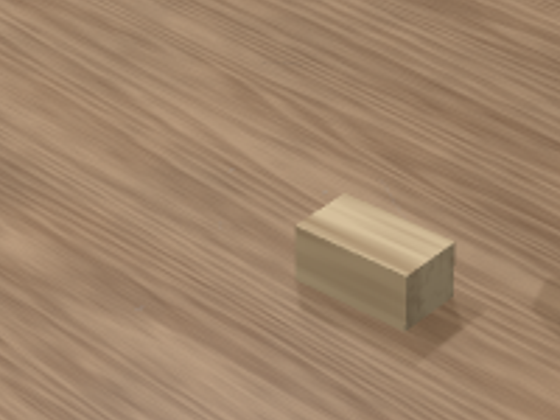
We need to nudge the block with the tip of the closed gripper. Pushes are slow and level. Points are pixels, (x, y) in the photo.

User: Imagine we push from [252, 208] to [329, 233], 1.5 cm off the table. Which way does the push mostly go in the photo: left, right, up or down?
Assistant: right

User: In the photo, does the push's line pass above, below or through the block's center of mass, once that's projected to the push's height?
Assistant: Through it

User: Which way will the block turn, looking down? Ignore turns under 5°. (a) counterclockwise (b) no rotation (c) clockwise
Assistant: b
